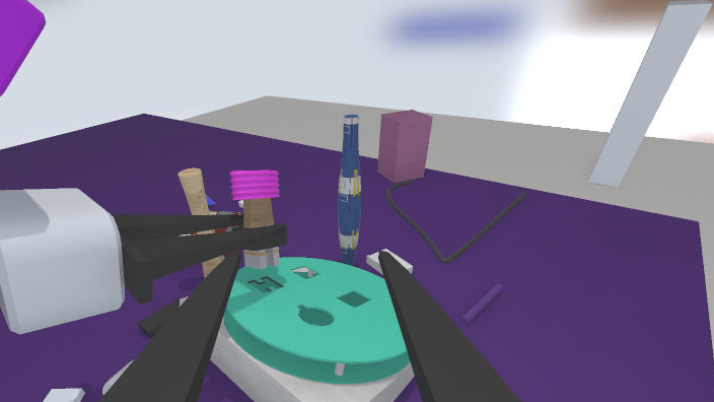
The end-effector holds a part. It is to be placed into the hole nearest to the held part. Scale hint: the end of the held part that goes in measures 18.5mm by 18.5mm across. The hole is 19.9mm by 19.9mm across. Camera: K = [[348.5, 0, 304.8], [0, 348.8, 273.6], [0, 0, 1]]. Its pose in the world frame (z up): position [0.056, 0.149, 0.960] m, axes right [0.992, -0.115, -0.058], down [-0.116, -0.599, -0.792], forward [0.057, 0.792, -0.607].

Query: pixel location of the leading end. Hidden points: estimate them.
[262, 265]
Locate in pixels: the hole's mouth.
[265, 284]
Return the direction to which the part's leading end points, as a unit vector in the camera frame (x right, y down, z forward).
[0.05, 0.97, 0.24]
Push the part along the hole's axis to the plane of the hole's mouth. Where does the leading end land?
[260, 282]
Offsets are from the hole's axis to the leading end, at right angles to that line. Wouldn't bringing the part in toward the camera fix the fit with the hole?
Yes
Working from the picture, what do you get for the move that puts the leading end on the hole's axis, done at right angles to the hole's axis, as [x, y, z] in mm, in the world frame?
[3.7, -2.9, -0.3]
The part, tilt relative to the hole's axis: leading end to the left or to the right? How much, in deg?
right, 10.6°
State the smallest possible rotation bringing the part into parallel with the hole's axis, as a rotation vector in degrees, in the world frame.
[12, 9, -5]
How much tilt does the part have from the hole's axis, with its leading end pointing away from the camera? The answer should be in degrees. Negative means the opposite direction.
-11.6
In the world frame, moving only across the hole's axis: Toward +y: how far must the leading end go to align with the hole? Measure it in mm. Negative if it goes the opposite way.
-2.9
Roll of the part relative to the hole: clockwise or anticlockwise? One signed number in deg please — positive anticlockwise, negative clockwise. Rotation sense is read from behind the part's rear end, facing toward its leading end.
-1.5
